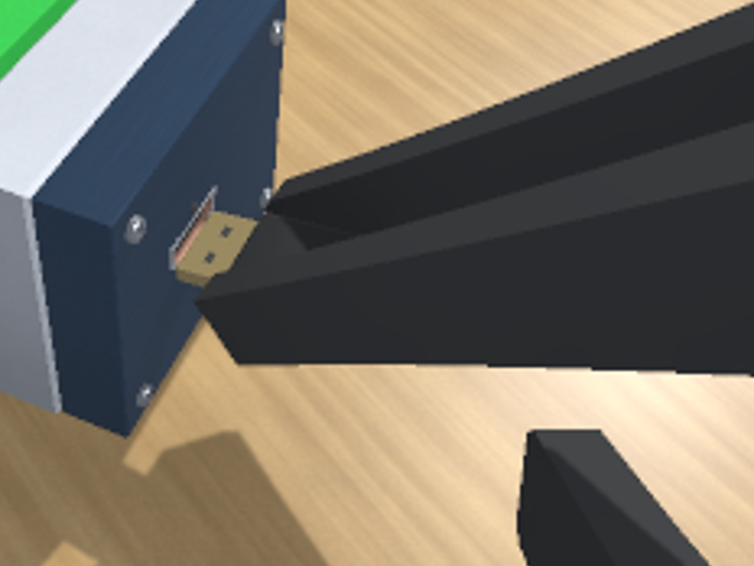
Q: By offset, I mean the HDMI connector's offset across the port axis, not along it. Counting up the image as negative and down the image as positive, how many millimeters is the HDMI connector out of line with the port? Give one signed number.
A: +2.4 mm
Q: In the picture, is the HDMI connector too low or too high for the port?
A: It's too low in the picture.
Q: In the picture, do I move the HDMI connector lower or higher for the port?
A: Move it higher in the picture.
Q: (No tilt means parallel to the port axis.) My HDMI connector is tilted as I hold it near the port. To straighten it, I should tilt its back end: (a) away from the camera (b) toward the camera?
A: a
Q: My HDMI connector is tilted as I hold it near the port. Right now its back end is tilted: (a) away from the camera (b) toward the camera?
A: b
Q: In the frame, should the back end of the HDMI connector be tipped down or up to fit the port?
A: down
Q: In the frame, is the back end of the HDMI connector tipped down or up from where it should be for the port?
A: up
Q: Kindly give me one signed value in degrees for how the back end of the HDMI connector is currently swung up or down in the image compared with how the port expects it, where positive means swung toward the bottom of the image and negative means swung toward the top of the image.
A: -4°
